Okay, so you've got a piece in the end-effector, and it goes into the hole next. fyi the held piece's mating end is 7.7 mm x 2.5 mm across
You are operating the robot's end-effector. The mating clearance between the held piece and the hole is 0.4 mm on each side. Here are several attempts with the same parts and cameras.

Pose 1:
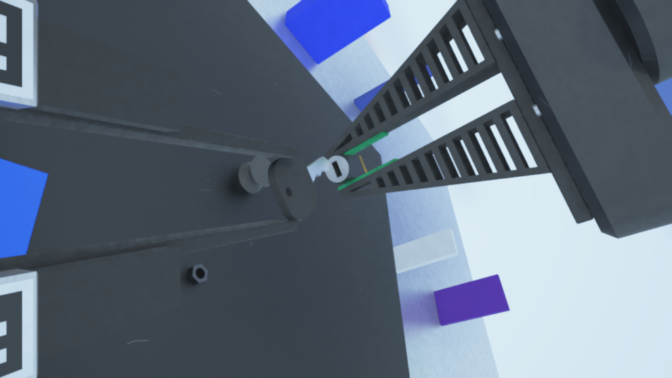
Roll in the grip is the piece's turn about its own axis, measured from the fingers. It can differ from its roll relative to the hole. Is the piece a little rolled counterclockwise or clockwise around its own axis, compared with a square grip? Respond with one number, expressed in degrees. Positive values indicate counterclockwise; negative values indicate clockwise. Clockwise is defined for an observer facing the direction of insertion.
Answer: 16

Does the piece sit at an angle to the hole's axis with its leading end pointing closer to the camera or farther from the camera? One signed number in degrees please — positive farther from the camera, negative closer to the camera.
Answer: 8

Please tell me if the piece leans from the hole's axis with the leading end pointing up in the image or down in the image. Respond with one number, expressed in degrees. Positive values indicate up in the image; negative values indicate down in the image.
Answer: 17
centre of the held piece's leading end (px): [326, 162]

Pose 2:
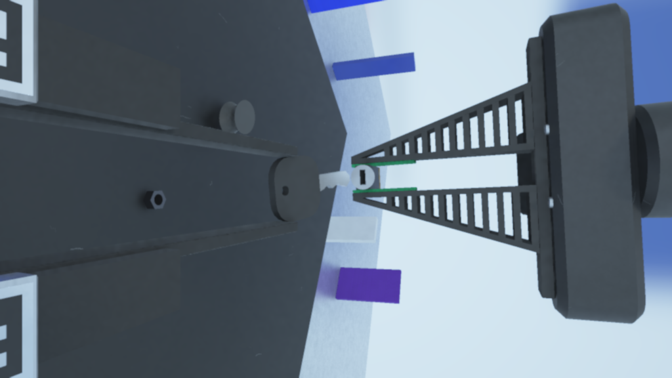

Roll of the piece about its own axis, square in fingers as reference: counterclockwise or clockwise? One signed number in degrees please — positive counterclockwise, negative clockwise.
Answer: -1

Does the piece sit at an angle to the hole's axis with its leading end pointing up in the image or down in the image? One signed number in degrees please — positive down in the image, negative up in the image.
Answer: -8

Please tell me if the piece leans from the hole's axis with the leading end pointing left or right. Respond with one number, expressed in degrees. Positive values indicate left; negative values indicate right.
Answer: -19
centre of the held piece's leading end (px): [347, 178]

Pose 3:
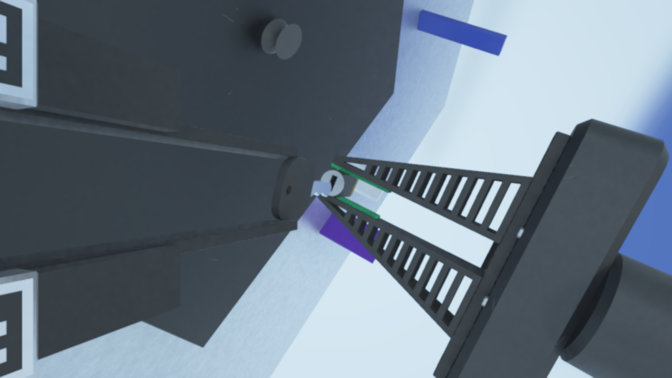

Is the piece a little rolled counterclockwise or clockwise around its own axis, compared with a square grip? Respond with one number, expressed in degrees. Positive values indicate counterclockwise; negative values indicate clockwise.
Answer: -14

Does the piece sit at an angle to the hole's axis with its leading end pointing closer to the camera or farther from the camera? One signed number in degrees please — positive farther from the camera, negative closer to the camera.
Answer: 0

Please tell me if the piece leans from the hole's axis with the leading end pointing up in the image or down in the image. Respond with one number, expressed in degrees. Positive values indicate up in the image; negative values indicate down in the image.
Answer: 0
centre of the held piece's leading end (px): [328, 189]

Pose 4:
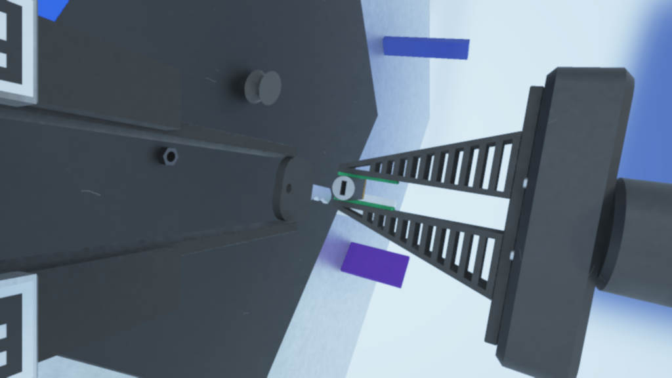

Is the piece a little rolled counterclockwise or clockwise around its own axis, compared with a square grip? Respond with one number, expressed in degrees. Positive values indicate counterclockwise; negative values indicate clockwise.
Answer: -6

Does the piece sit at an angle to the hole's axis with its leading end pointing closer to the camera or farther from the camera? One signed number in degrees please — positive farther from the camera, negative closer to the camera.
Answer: 1

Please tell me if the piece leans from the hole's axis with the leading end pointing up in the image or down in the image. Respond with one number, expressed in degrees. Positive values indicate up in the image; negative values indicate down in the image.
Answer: -5
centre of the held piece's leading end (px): [328, 196]

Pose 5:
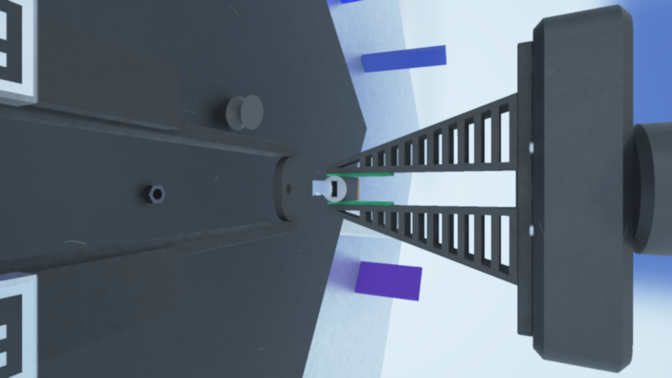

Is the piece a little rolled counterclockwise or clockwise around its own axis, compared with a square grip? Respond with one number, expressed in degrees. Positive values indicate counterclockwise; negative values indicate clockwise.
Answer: 0

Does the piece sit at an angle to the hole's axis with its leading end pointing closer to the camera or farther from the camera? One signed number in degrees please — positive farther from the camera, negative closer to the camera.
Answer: 0

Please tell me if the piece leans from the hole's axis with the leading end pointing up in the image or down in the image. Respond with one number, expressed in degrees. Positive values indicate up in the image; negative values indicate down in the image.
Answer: 0
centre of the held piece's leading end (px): [329, 189]

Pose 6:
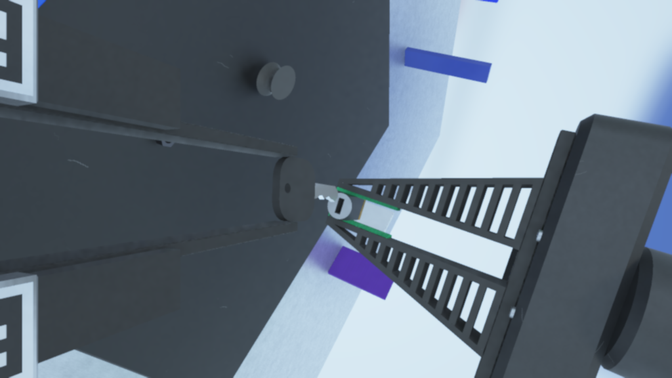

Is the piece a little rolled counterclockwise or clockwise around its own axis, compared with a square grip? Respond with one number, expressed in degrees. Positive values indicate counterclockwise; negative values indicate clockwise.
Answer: 0

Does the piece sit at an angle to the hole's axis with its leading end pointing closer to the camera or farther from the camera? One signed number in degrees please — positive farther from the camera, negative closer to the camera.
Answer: -5

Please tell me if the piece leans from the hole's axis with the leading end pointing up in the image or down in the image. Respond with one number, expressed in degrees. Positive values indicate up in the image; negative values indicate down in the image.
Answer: 0
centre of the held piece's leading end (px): [335, 194]

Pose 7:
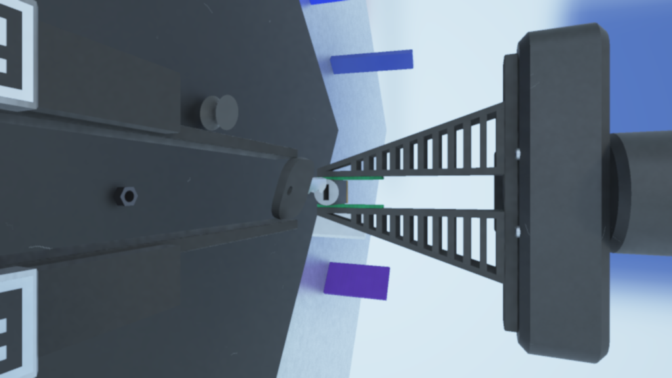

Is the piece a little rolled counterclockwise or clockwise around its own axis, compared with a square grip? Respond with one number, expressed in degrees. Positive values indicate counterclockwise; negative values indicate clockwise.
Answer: -19

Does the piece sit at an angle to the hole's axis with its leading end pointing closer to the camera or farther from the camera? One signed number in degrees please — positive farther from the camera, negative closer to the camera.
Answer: 0

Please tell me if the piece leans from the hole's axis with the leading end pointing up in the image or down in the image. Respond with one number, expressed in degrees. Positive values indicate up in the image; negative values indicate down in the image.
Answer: 3
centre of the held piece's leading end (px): [323, 185]

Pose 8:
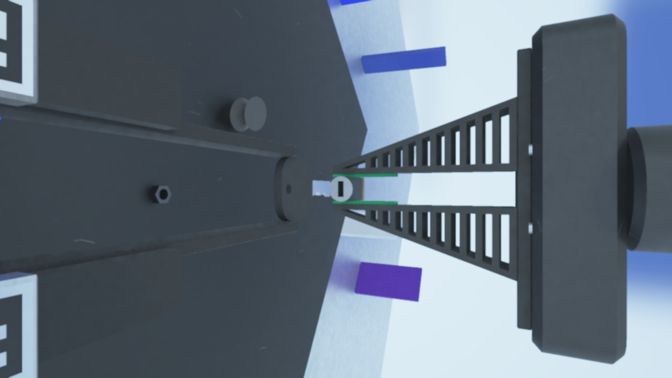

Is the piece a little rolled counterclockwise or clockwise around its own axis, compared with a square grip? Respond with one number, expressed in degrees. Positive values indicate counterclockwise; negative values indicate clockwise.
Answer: 0

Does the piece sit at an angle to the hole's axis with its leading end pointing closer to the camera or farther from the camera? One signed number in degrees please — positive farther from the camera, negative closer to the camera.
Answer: 0

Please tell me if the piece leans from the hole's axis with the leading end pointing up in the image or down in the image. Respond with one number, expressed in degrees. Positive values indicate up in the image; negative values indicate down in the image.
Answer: 0
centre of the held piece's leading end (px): [329, 189]
